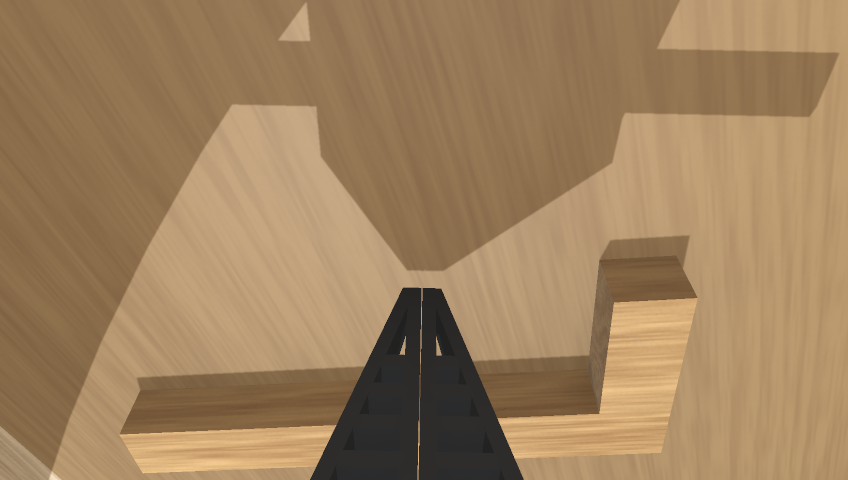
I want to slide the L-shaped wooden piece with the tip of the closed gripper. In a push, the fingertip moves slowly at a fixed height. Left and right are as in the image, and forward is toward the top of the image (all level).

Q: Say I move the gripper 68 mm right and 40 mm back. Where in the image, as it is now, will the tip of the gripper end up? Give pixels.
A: [679, 413]

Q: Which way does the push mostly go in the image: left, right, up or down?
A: right

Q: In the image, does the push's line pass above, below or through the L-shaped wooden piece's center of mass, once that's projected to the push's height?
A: Above it

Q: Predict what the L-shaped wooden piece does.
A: It slides, and turns clockwise by about 15° (seen from above).
